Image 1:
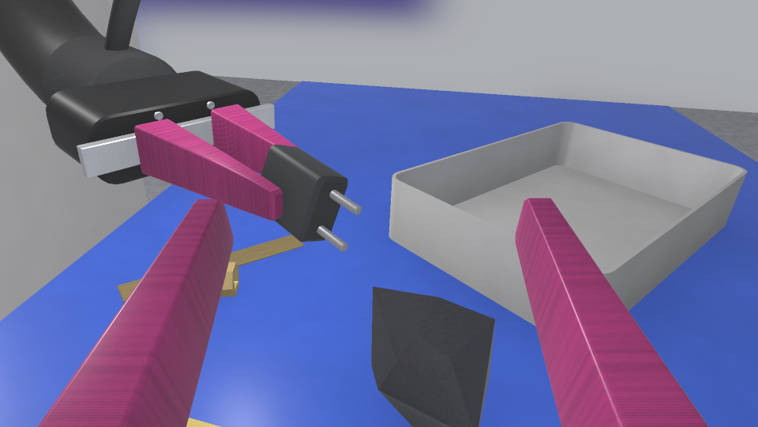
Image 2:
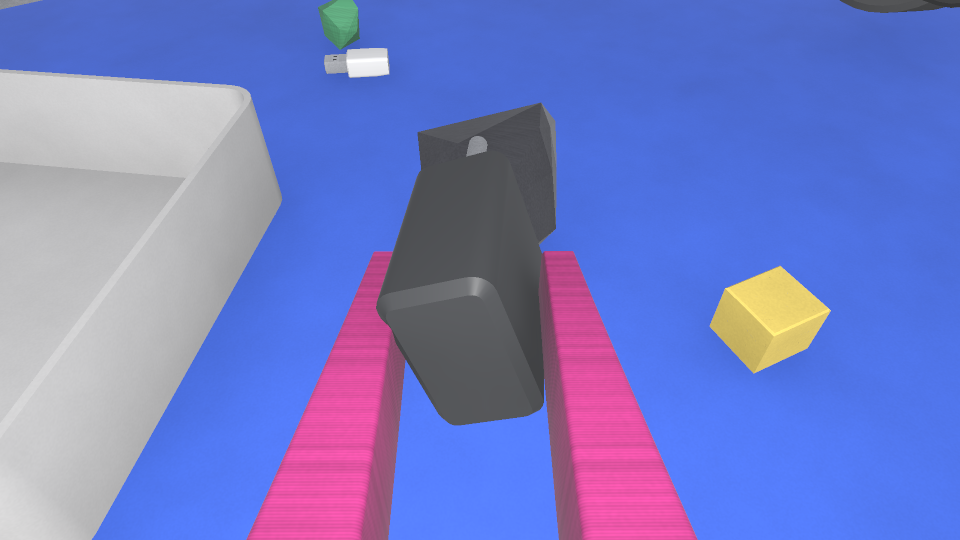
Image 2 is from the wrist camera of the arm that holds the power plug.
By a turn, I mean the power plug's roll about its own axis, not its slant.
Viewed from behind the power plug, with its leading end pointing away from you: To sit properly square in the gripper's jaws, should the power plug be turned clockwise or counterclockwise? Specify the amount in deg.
19° clockwise
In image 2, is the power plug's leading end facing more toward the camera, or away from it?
Away
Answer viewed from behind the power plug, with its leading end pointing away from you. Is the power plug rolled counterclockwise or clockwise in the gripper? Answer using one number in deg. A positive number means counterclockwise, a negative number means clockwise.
19
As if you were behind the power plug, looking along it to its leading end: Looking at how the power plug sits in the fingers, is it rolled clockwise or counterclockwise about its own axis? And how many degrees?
19° counterclockwise
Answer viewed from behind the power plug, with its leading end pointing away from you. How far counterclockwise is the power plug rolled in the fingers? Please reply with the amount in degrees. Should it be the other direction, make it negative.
19
